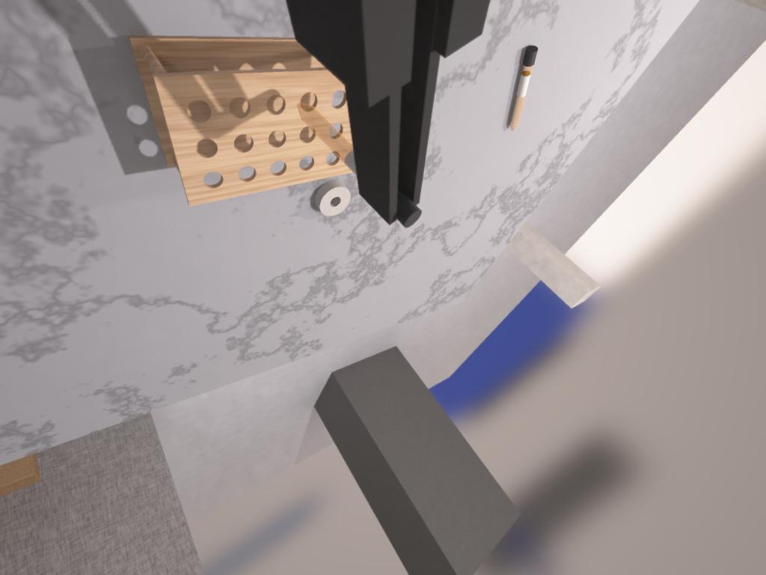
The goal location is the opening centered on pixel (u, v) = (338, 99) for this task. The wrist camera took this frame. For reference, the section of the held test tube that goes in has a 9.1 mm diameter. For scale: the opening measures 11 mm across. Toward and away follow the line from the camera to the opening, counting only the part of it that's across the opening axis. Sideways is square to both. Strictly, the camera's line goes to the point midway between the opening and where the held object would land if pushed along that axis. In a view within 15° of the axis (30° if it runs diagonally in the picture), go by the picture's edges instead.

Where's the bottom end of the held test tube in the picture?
(298, 104)

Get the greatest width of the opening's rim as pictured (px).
19

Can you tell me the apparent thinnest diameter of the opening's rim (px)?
15

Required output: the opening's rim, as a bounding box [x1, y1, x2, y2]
[330, 90, 346, 108]

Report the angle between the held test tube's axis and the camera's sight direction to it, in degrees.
47

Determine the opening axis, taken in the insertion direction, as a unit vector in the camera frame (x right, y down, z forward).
[-0.57, -0.71, 0.42]

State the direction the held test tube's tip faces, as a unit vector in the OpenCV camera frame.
[-0.65, -0.72, 0.25]

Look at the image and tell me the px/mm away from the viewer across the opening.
1.4

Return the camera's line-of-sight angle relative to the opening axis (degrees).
39

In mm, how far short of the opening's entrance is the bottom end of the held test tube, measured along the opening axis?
12.3 mm

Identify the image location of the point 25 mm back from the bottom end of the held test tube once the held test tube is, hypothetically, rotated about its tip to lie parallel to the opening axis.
(321, 129)

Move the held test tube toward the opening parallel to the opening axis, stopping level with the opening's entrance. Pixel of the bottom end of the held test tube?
(288, 93)

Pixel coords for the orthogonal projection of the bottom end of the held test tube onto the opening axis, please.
(349, 109)

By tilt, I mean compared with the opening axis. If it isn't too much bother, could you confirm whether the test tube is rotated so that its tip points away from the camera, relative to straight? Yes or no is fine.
No

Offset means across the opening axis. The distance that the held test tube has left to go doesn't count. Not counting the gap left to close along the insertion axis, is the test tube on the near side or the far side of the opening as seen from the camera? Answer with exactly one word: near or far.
near

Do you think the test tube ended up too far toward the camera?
Yes

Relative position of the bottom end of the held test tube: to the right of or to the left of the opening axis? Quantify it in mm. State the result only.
17.5 mm left

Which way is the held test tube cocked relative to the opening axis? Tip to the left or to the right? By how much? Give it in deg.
1 deg left
